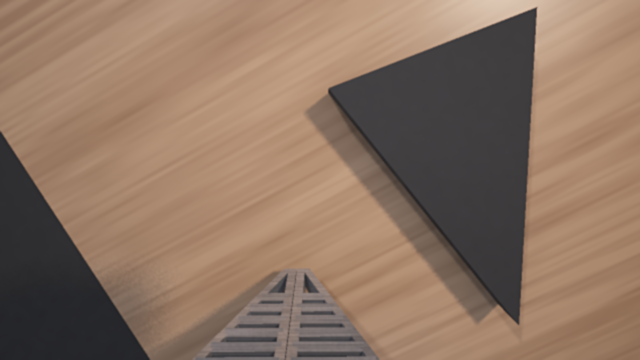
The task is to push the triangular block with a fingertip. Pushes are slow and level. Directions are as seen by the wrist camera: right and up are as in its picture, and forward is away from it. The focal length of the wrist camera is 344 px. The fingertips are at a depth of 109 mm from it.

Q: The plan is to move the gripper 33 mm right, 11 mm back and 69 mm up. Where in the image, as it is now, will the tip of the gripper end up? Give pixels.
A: (409, 43)

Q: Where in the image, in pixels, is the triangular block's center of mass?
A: (453, 146)

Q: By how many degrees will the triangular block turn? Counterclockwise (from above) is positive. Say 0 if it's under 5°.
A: -40

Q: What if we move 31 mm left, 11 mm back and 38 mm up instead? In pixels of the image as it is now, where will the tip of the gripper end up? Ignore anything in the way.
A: (186, 151)

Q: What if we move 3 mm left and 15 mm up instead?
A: (288, 227)

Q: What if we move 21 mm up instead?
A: (297, 210)
